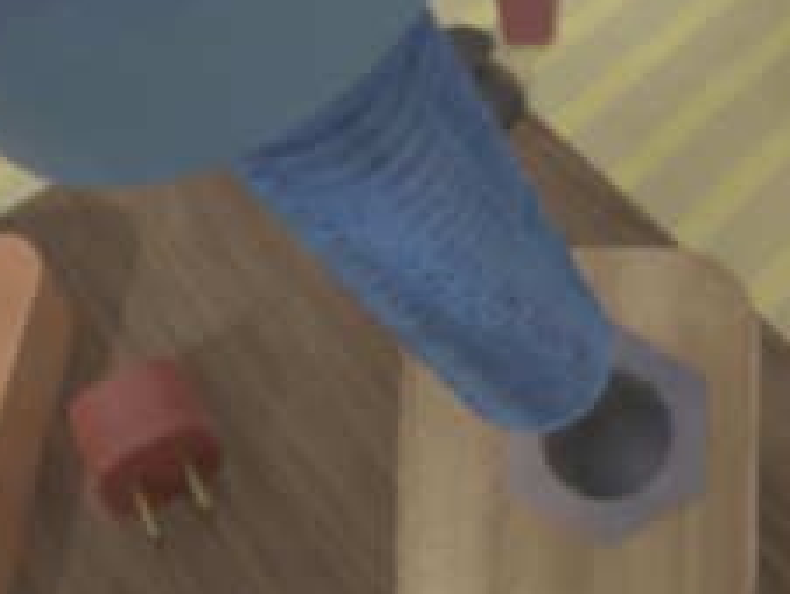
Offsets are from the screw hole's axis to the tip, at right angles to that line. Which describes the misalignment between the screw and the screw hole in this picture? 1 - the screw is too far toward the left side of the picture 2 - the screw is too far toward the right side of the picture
1
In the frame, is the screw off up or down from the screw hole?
up
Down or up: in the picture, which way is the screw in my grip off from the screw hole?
up
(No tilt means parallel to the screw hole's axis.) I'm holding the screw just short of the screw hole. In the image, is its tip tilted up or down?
Down
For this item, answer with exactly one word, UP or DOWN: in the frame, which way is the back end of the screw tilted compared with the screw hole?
UP
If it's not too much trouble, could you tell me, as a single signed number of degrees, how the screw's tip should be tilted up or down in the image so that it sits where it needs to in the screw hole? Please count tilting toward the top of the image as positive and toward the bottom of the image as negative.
+10.0°
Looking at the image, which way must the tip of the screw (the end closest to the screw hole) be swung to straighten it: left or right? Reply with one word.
left
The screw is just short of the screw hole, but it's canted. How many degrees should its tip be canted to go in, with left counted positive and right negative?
+5.2°
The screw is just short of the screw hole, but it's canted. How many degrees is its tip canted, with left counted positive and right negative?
-5.2°
